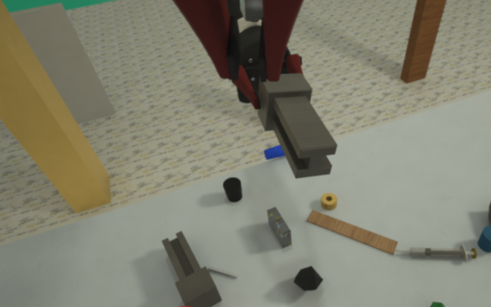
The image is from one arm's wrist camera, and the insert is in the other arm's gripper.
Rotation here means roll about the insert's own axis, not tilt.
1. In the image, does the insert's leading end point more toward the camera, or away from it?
Toward
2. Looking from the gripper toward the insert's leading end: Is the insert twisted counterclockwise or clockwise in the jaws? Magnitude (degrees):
10 degrees counterclockwise
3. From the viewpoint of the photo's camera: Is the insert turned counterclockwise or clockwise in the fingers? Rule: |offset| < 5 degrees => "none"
Clockwise
